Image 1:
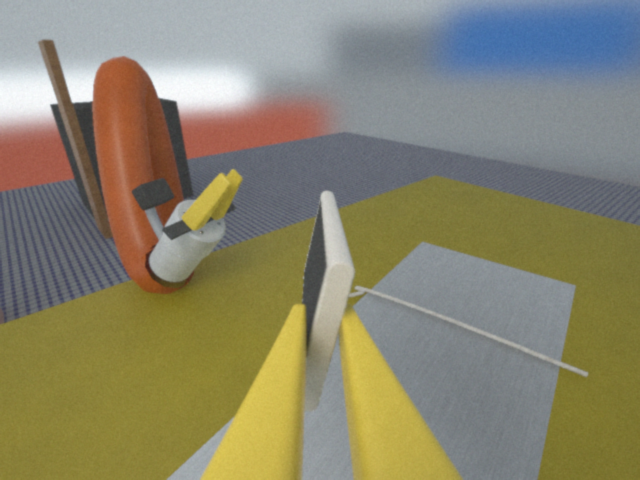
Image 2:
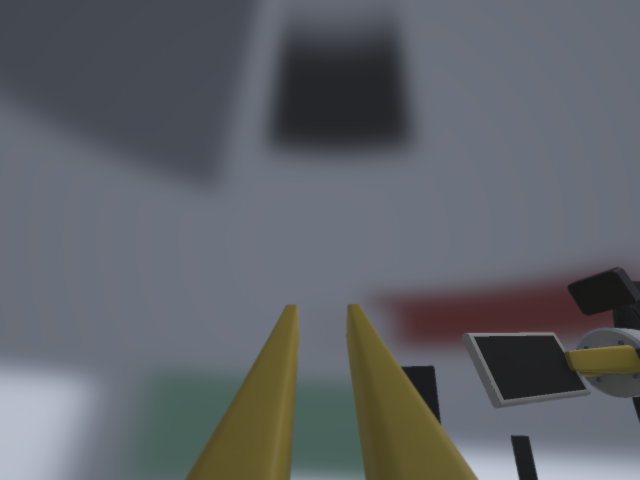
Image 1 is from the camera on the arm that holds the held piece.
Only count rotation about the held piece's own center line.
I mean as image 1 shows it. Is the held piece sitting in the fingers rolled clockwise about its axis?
yes
